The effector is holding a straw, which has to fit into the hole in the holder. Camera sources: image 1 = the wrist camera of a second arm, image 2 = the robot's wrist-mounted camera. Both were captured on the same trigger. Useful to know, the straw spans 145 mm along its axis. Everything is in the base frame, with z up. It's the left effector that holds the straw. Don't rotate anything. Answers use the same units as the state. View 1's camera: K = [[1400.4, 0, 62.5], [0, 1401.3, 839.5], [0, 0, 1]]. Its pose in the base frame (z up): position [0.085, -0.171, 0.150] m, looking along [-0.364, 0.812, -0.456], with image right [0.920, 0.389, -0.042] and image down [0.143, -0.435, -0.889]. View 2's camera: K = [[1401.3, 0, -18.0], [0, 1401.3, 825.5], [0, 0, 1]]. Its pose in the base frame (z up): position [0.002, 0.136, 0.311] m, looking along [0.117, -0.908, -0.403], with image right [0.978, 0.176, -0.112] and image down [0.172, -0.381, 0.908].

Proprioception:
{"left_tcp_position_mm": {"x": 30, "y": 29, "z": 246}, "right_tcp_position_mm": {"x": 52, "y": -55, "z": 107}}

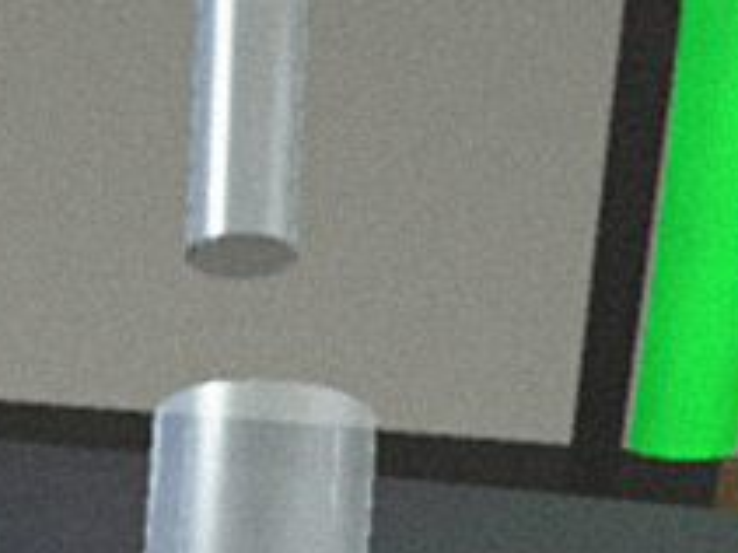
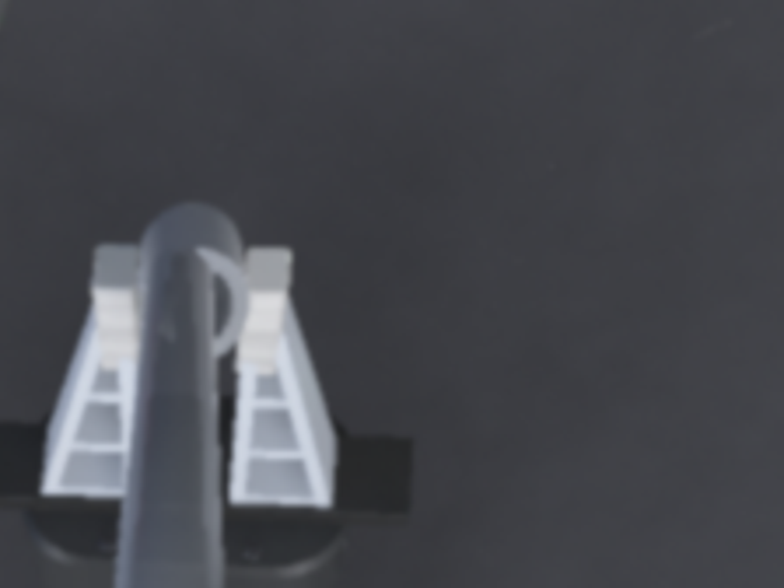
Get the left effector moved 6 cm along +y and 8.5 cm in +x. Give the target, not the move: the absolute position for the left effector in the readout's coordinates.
{"x": 115, "y": 89, "z": 246}
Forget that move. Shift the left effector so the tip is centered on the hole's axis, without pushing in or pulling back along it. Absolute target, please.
{"x": 35, "y": 22, "z": 251}
